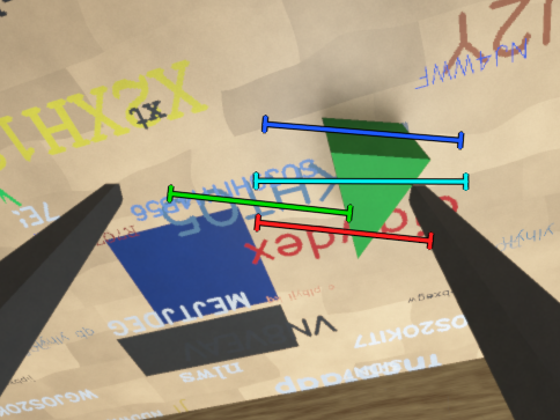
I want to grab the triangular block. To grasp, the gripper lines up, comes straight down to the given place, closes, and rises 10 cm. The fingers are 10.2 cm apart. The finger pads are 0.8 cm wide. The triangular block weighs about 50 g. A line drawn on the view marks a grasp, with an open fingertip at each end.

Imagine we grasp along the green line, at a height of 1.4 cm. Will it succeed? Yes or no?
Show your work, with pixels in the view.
Open fingertips: [170, 193] and [349, 213]
Way in: a finger hits the triangular block at [364, 242].
Answer: No
